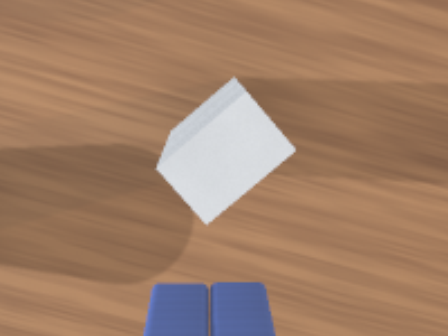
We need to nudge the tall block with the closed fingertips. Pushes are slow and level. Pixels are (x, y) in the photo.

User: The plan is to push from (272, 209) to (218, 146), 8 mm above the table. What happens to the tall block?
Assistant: It slides, and turns clockwise by about 40° (seen from above).
